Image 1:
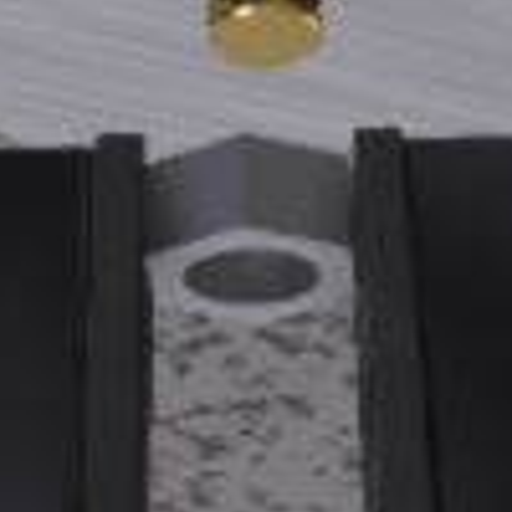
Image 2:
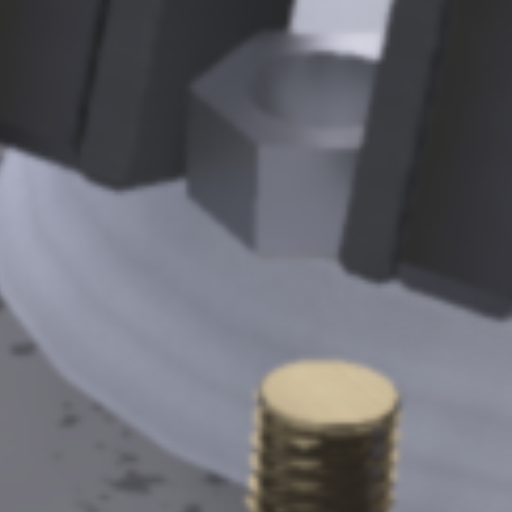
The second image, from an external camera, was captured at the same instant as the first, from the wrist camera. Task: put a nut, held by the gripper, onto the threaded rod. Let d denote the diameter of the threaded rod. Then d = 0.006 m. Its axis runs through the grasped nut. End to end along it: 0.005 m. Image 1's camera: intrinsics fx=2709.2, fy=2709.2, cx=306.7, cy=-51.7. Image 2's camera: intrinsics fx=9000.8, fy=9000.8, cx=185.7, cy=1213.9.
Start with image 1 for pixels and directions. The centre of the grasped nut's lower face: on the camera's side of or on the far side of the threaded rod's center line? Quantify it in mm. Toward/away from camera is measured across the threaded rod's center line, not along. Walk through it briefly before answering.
Image 1: leading end at (250, 180), threaded rod at (266, 40)
Image 2: leading end at (325, 204), threaded rod at (329, 392)
Let g be the gap along the axis, d the offset away from image 1's camera, and s the offset to the right in image 1
s ≈ -0.9 mm
In image 1 it looks 6.7 mm out along the axis: 0.85 g + 0.53 d = 6.7
In image 2 it looks 7.4 mm out along the axis: 0.89 g - 0.4 d - 0.24 s = 7.4
Solving: g = 8.0 mm, d = -0.2 mm
=> Camera's side, 0.2 mm

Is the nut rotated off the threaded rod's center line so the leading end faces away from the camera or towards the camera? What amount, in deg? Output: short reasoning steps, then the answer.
If it were straight, the nut would be seen about 61° from end-on
It's seen about 64° from end-on
Its tail end leans 64 - 61 = 3° away from the camera, so its leading end points towards the camera
=> Towards, 3 deg

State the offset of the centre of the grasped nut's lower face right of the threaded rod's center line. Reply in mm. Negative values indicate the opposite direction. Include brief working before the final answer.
Leading end at (250, 180), threaded rod at (266, 40)
Gap along the axis ≈ 8.0 mm
Pushed straight on, it lands at (247, 39)
Its miss has a component of 18.8 px left
Scale that way ≈ 20.06 px/mm
Offset = 18.8 / 20.06 = 0.9 mm
=> -0.9

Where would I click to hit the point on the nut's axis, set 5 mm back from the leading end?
(251, 275)

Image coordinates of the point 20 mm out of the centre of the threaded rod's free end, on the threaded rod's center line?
(276, 410)

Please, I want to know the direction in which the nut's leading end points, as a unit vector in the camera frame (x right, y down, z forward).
[-0.02, -0.86, 0.52]

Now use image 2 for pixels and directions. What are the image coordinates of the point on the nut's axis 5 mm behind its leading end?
(328, 92)

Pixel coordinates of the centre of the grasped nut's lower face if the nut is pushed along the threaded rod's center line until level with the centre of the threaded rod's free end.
(311, 384)

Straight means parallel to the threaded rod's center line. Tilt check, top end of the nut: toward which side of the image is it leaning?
Left

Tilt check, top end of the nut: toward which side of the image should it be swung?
Right
